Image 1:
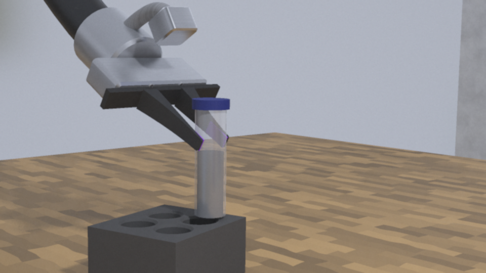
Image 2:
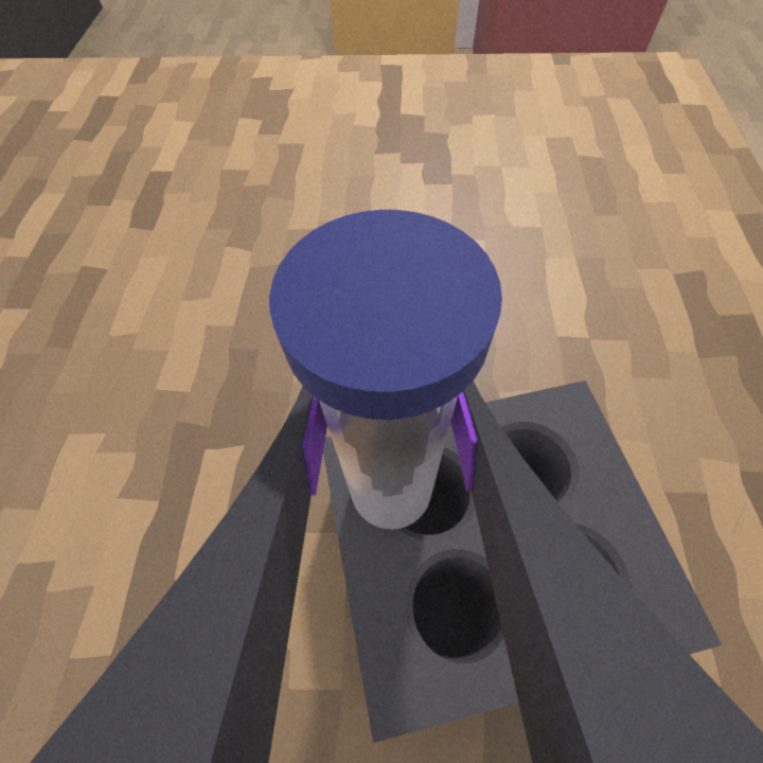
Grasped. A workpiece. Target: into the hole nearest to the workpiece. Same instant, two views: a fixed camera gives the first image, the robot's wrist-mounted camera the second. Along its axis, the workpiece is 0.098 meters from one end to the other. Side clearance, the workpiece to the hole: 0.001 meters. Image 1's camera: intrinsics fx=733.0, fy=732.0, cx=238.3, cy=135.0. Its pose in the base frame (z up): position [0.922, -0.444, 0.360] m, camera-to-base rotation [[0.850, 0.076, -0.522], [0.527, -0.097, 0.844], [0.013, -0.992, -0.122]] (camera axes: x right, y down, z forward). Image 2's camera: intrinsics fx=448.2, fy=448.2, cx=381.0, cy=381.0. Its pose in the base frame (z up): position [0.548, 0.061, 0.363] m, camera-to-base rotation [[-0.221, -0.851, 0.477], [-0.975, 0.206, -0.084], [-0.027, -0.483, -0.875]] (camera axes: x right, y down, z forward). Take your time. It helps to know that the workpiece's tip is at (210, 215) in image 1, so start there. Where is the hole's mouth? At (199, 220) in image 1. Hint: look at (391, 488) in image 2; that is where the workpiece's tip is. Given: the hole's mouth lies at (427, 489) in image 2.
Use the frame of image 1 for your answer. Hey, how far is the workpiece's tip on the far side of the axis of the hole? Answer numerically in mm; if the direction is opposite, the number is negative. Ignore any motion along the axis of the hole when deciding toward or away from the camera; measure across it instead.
+8.3
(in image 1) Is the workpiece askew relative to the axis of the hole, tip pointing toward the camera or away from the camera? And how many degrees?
0°
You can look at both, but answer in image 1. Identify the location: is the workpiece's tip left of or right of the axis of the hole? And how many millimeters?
right, 8.8 mm
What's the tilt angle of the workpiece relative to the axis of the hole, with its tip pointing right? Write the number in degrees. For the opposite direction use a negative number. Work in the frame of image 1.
0
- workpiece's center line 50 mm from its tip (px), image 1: (210, 156)
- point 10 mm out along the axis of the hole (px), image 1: (199, 208)
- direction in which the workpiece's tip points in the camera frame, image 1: [-0.01, 0.99, 0.12]
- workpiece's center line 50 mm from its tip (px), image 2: (389, 428)
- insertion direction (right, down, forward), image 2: [0.03, 0.48, 0.88]
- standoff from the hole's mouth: 1.8 mm
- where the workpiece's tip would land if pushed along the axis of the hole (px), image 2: (391, 490)
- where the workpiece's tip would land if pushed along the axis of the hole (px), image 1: (210, 217)
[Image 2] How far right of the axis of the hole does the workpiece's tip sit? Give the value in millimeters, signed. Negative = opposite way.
-12.0
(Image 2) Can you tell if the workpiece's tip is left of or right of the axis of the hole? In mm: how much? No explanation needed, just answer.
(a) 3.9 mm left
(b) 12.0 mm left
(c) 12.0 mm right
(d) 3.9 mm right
b
